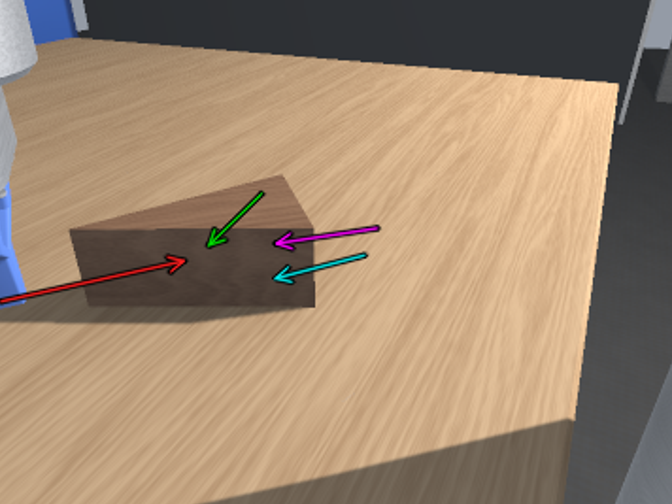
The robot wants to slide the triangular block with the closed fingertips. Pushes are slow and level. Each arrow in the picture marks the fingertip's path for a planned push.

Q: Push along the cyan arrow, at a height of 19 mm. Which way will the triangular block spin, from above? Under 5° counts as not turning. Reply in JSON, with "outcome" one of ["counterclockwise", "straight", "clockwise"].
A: {"outcome": "clockwise"}
